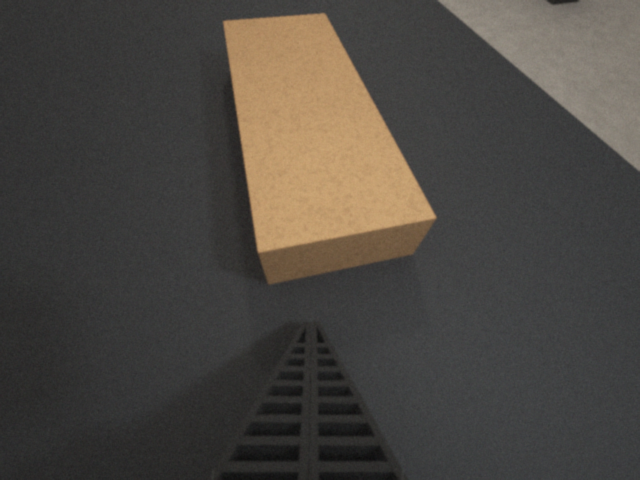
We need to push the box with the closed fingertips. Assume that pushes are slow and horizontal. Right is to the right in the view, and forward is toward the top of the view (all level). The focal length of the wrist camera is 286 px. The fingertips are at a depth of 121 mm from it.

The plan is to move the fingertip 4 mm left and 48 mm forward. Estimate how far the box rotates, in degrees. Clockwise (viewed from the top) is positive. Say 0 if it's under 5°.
0

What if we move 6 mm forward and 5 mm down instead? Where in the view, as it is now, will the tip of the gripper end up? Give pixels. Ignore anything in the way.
[311, 322]

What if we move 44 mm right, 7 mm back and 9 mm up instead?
[423, 348]

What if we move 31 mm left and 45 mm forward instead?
[250, 242]

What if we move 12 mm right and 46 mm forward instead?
[335, 241]

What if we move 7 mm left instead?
[294, 334]
